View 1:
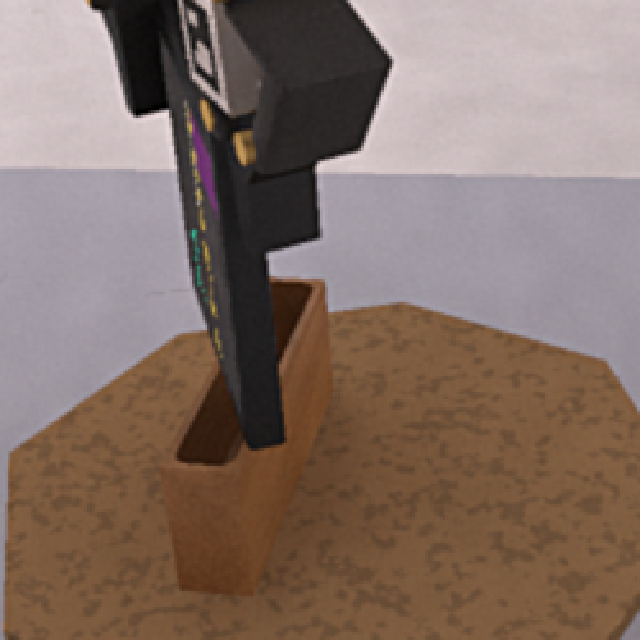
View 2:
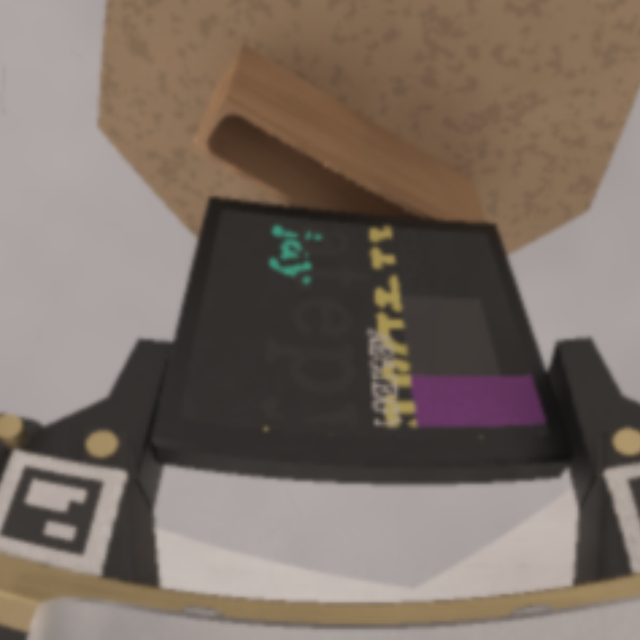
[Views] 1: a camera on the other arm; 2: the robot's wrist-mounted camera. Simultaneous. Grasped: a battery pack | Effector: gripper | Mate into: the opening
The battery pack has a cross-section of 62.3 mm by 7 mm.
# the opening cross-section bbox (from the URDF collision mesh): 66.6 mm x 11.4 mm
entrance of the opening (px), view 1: (250, 363)
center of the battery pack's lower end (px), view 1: (235, 359)
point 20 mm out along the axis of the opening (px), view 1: (240, 275)
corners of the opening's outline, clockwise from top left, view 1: (265, 280), (316, 282), (231, 467), (170, 462)
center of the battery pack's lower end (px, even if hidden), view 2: (353, 223)
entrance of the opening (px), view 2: (349, 204)
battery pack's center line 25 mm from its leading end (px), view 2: (358, 303)
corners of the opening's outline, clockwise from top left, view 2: (228, 108), (484, 250), (453, 281), (201, 147)
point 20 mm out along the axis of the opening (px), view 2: (350, 265)
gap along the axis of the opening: 2.5 mm
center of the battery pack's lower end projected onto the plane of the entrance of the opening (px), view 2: (353, 216)
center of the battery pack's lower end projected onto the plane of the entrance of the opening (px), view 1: (237, 369)
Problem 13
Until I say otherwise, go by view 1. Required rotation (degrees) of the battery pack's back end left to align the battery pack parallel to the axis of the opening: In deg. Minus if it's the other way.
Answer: 0.0
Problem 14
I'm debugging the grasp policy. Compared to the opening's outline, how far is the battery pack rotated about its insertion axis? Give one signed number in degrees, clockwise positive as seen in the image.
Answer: -26.4°
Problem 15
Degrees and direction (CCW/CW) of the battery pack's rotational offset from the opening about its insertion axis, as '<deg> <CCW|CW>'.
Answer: 26.4 CCW
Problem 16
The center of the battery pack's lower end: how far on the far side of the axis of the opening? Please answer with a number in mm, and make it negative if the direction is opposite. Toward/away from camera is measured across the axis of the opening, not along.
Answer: -1.6
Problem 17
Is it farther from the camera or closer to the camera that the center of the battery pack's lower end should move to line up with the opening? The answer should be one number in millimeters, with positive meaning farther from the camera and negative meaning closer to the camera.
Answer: 1.6
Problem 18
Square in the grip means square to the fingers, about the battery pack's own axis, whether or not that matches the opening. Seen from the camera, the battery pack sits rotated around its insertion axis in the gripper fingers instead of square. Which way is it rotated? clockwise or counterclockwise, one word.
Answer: clockwise
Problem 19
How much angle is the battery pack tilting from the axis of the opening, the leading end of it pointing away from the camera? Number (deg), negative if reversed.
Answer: 1.0
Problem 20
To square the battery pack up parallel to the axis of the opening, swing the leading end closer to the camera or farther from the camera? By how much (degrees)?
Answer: 1.0 degrees closer
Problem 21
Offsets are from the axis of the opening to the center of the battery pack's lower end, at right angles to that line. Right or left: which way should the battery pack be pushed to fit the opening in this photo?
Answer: It should be pushed to the right.
